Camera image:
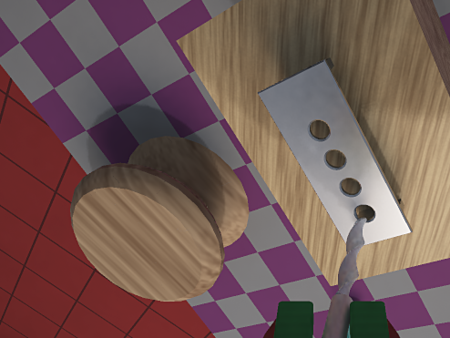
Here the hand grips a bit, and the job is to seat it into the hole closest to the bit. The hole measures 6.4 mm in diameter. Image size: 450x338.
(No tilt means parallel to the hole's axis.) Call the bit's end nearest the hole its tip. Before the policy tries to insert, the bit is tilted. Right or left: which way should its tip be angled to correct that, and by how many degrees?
Right, 2 degrees
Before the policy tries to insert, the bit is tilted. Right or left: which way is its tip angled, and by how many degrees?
Left, 2 degrees
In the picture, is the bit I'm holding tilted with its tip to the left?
Yes
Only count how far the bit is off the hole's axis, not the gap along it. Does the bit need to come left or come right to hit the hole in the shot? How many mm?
Right, 0.6 mm
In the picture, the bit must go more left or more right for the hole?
More right
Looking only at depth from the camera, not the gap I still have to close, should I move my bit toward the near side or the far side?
Toward the near side.
